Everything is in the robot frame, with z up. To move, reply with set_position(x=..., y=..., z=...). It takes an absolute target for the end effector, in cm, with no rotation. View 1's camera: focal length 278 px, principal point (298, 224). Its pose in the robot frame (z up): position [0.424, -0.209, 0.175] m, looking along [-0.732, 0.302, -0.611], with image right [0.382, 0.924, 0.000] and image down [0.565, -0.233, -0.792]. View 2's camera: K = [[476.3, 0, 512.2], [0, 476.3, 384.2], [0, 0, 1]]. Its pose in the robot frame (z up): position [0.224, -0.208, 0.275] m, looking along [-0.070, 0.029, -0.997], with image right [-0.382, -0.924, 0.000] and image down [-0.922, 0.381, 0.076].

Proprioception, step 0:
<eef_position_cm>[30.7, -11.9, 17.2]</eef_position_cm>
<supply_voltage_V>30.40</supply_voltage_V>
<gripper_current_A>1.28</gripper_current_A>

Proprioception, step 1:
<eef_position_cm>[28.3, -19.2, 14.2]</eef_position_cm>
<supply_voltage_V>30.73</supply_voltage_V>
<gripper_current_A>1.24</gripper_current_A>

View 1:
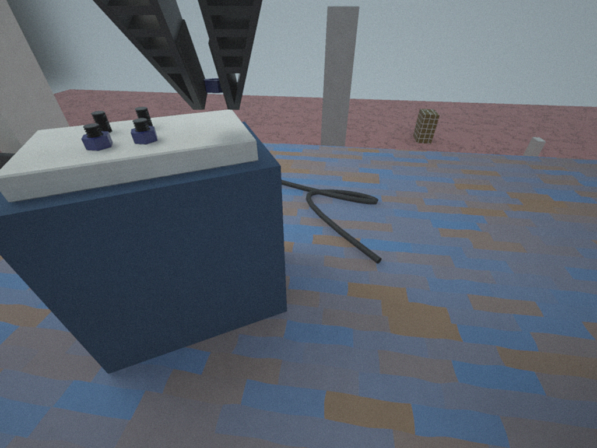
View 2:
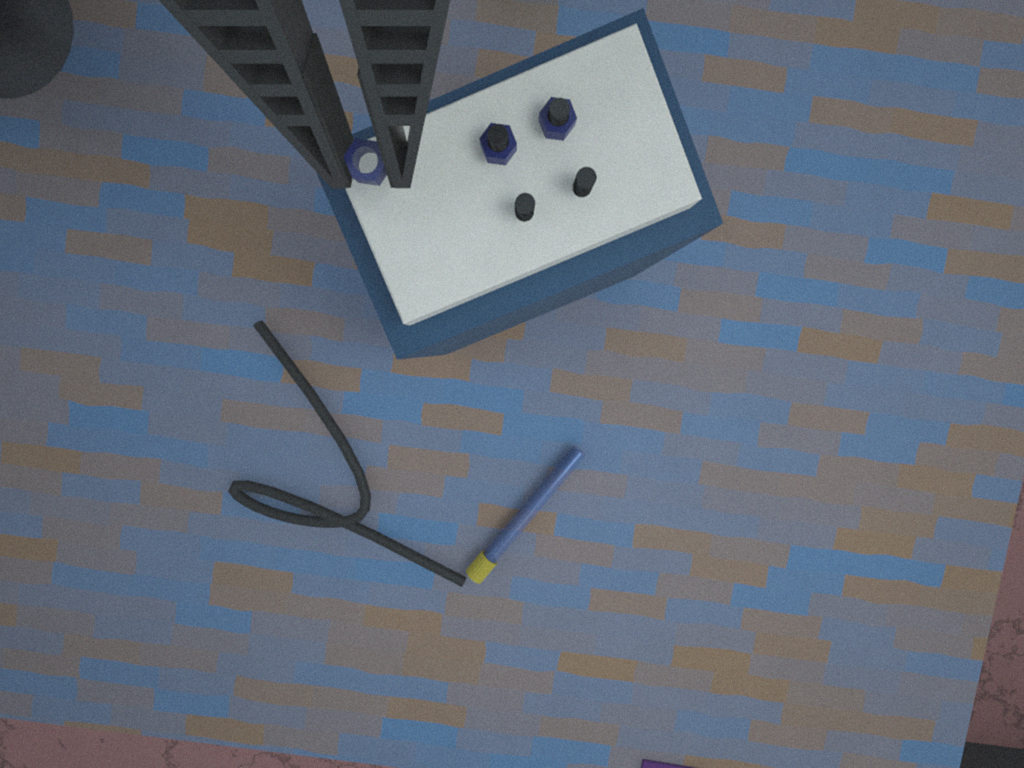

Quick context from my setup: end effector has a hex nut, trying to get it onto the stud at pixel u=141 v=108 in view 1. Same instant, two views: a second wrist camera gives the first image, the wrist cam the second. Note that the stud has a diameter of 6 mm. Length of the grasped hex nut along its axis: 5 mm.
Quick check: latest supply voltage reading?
30.73 V
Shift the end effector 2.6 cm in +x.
set_position(x=30.9, y=-19.2, z=14.2)
